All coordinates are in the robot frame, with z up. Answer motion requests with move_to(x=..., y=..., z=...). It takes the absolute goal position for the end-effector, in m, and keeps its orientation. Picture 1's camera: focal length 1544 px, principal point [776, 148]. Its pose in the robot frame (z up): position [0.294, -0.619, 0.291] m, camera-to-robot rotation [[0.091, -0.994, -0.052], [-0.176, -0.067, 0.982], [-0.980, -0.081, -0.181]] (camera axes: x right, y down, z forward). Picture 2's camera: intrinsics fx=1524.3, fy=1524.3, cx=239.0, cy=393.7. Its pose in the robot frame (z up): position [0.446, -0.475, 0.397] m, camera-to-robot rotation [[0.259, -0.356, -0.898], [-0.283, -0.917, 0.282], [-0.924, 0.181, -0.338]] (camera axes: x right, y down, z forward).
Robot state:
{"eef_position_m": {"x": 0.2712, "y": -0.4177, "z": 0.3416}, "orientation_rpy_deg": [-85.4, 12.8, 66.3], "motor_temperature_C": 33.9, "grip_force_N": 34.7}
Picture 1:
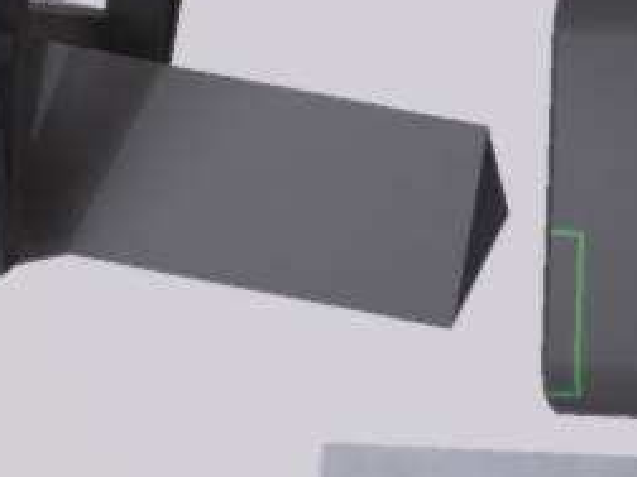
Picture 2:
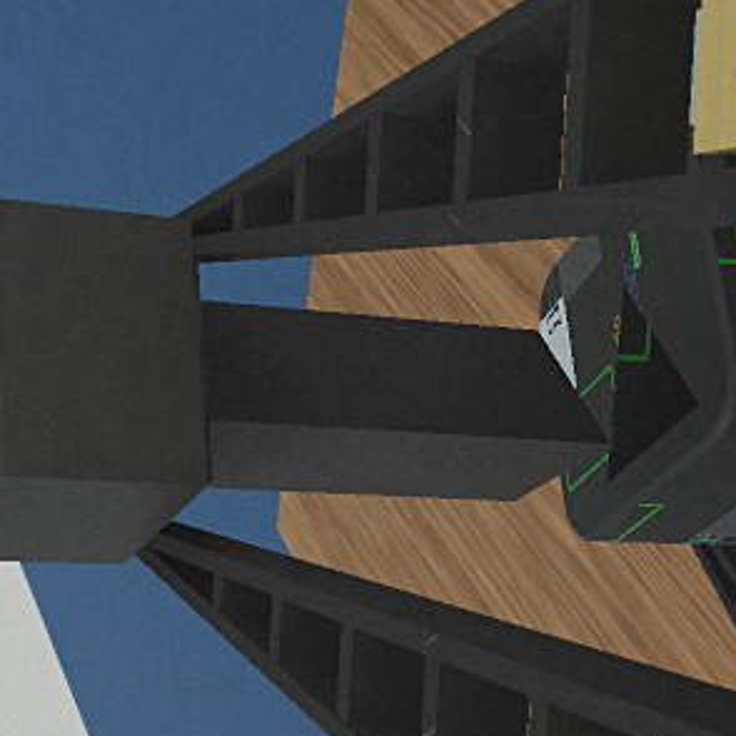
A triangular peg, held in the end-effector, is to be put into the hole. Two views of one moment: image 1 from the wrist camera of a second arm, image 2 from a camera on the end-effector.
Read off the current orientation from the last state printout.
[-85.4, 12.8, 66.3]
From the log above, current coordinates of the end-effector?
{"x": 0.2712, "y": -0.4177, "z": 0.3416}
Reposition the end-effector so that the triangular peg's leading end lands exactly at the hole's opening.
move_to(x=0.2787, y=-0.4176, z=0.3320)
